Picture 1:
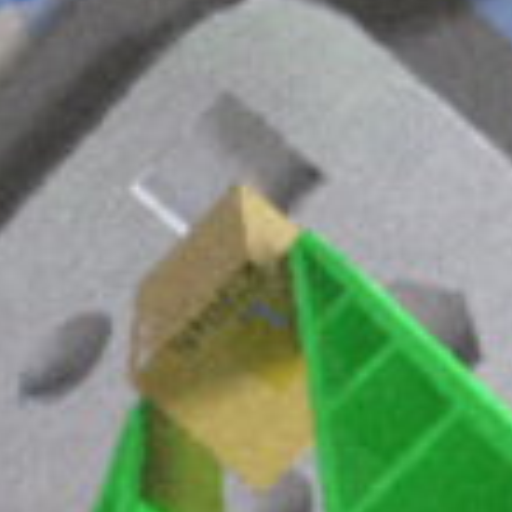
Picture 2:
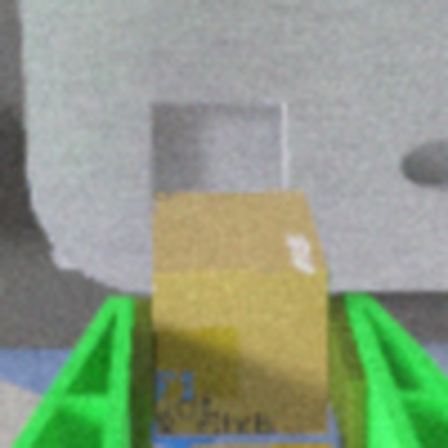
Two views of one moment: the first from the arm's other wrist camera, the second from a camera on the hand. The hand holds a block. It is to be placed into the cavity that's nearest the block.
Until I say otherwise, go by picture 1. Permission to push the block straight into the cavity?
Yes. It's lined up and straight, so slide it straight in.
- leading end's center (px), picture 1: [243, 281]
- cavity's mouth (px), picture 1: [230, 183]
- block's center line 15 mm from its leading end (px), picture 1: [249, 330]
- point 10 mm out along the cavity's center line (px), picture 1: [233, 204]
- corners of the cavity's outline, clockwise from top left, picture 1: [226, 90], [326, 179], [234, 274], [135, 187]
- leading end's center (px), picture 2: [229, 262]
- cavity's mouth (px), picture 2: [218, 169]
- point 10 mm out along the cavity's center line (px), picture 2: [221, 189]
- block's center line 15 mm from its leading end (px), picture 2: [235, 309]
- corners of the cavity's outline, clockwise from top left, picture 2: [152, 107], [283, 105], [284, 230], [155, 232]
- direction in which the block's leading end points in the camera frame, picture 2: [0.02, -0.18, 0.98]
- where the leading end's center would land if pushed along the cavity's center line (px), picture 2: [218, 169]
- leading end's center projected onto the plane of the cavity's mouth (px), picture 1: [231, 183]
